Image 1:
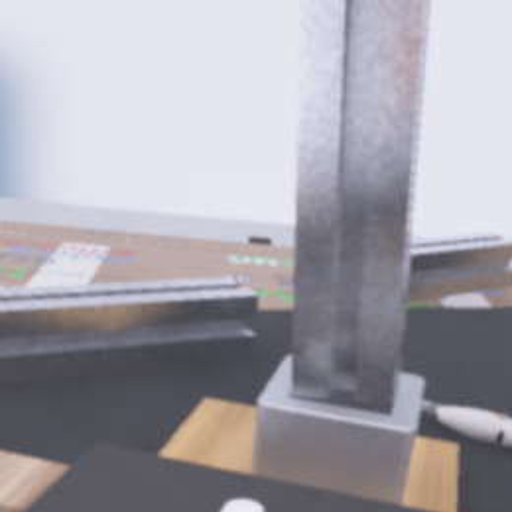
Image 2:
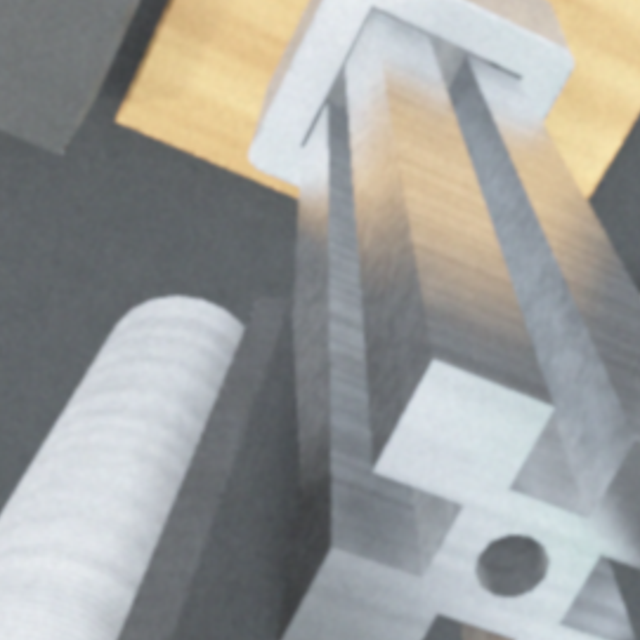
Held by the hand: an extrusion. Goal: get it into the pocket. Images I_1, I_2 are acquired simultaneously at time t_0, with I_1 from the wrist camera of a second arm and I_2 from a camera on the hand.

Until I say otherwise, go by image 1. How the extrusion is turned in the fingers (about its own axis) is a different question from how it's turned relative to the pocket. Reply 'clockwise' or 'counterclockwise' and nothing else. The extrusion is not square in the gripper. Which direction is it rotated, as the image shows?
clockwise
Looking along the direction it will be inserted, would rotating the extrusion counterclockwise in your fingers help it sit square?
Yes
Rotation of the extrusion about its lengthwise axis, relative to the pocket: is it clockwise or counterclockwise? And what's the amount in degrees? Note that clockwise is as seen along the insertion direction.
0°
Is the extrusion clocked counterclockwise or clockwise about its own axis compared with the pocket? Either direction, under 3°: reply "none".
none
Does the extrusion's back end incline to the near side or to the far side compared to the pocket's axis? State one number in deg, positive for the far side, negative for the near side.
1
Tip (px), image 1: [348, 383]
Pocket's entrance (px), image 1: [346, 388]
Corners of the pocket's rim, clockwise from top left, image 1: [306, 364], [399, 380], [391, 415], [287, 397]
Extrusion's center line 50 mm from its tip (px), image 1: [362, 120]
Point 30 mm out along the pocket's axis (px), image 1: [369, 242]
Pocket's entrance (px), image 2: [411, 111]
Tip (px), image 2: [410, 116]
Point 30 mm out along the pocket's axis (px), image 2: [414, 216]
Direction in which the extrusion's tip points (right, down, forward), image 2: [-0.15, -0.32, 0.94]
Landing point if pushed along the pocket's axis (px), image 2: [410, 112]
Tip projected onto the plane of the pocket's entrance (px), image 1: [347, 388]
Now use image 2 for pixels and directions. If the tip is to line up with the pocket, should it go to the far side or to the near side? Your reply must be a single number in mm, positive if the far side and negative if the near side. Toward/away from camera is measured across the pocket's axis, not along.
-0.2
